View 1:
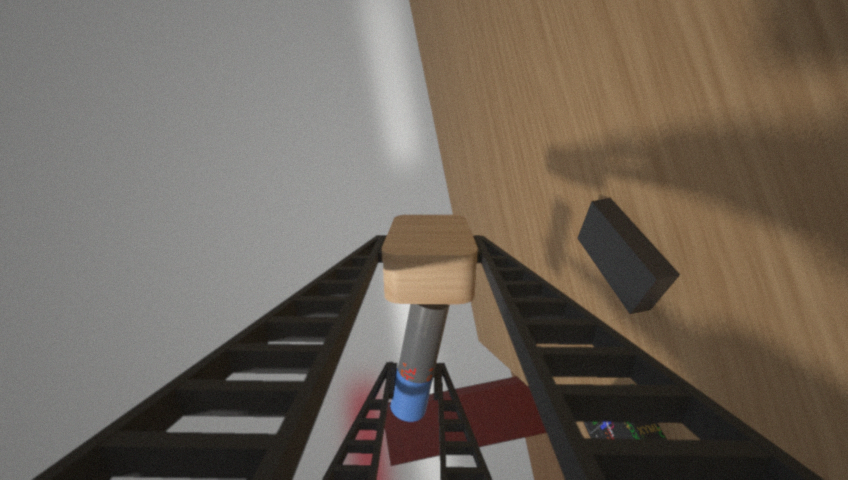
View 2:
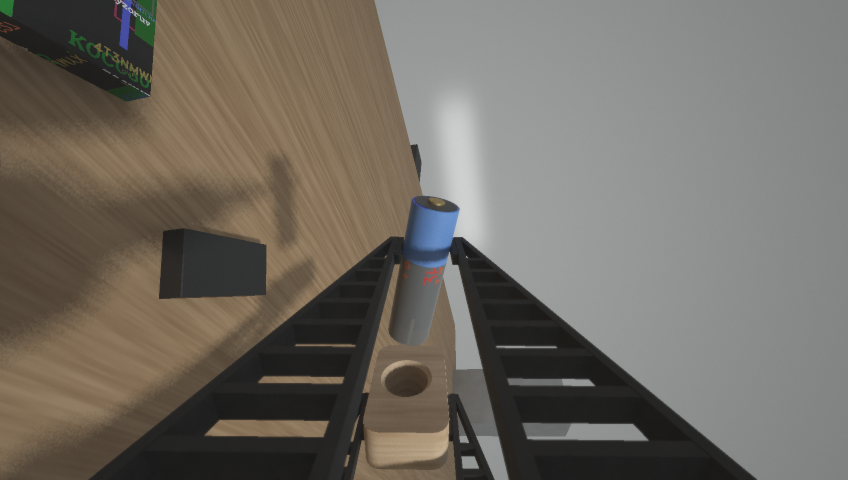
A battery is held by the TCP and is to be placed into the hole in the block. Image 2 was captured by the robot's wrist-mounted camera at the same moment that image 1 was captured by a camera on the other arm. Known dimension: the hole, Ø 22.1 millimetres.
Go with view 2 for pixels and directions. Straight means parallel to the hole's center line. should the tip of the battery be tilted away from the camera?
no
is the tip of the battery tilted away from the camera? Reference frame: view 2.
yes
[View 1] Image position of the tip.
(430, 300)
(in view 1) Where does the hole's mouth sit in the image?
(432, 269)
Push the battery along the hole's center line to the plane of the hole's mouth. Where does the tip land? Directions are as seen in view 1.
(431, 263)
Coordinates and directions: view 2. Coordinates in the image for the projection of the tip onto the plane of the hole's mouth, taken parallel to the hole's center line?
(408, 366)
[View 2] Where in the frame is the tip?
(408, 331)
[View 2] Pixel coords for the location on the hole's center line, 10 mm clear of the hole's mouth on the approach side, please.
(406, 360)
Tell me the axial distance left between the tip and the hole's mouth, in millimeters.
21.8
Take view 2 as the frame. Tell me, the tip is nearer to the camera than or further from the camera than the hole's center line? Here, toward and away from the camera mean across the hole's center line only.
further
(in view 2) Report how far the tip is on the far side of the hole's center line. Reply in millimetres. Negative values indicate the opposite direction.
7.8
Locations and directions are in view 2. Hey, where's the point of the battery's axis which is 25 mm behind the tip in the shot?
(417, 291)
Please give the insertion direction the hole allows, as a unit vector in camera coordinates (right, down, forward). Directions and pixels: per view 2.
[0.00, 0.95, 0.31]
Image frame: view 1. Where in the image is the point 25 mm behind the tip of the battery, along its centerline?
(422, 340)
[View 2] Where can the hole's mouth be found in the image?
(406, 377)
